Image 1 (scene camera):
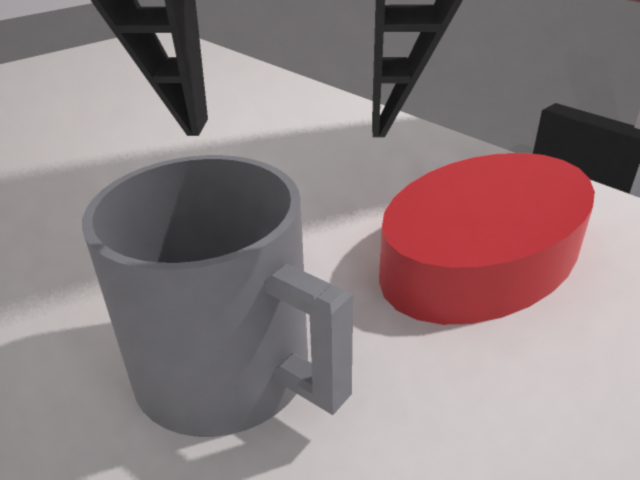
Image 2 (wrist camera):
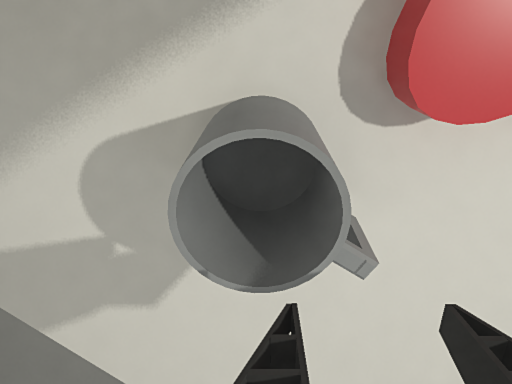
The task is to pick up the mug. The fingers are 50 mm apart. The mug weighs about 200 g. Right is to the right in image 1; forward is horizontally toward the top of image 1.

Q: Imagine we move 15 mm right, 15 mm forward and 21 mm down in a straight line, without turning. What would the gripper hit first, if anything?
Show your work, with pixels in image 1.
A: Path of the gripper's tip: (287, 127) to (338, 167)
Height above the table: 121 mm to 100 mm
Nothing is in the way.
Answer: Nothing
